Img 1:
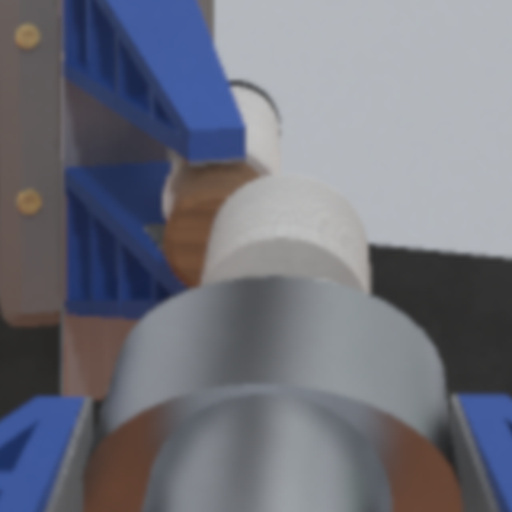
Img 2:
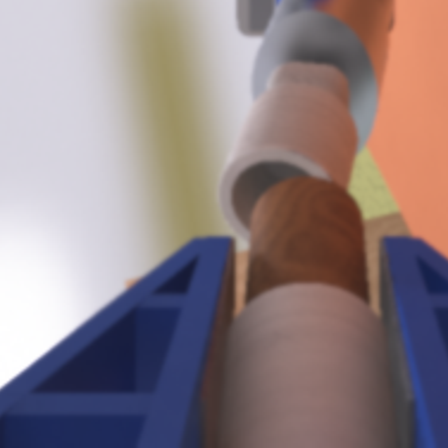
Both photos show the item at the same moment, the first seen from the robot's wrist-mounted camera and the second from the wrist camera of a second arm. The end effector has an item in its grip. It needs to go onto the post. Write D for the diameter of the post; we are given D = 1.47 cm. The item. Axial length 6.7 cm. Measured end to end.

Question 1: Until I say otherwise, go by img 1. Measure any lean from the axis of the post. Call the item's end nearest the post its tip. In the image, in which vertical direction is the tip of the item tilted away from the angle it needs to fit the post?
Up

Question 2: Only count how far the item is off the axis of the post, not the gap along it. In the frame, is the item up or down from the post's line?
It's up from the line in the frame.

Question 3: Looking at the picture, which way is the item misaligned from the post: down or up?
Up

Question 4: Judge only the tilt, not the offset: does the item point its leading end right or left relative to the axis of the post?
Right

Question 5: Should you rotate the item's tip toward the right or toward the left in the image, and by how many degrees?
Toward the left, 3°
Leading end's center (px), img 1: [288, 246]
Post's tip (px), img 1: [217, 244]
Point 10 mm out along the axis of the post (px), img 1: [214, 265]
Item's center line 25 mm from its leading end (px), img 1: [280, 353]
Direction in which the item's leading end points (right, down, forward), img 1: [0.06, -0.20, 0.98]
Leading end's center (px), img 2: [279, 203]
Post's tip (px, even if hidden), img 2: [307, 220]
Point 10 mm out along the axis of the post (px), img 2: [307, 175]
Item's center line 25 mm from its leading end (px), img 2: [308, 110]
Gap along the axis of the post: 17 mm
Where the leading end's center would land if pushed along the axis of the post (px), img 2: [275, 280]
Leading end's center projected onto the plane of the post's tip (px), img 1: [286, 212]

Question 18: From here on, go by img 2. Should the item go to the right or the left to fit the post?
It should go to the right.

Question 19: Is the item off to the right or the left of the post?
It's off to the left.
